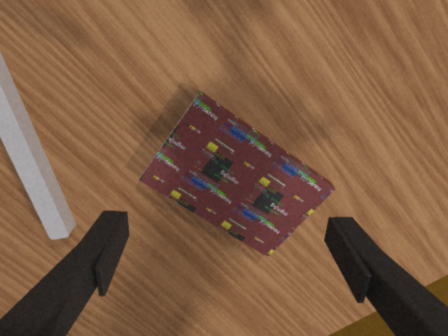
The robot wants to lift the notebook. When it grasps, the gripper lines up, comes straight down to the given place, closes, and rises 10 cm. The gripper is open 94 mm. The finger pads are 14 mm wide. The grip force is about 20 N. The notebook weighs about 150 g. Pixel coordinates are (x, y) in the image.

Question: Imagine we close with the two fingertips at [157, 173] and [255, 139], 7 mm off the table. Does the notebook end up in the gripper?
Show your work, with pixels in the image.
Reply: Way in: a finger hits the notebook at [254, 135].
Answer: No
